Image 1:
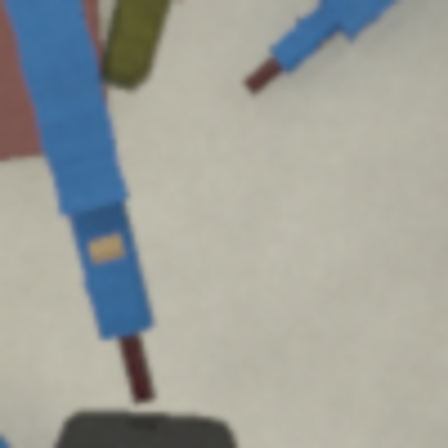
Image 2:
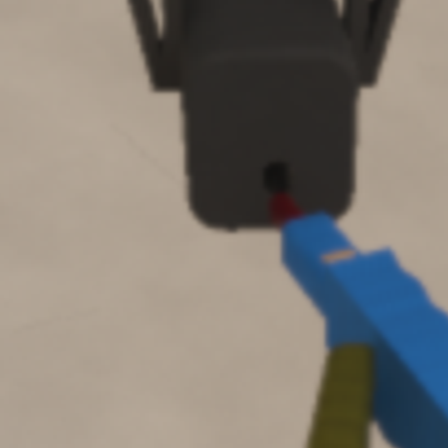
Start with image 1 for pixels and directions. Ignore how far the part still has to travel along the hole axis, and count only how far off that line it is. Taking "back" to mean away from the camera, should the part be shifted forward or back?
forward

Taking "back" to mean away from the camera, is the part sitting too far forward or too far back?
too far back

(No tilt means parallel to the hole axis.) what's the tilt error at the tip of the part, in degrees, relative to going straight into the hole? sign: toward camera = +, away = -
-2°

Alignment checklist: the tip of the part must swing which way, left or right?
left

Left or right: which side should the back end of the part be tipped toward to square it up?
Right
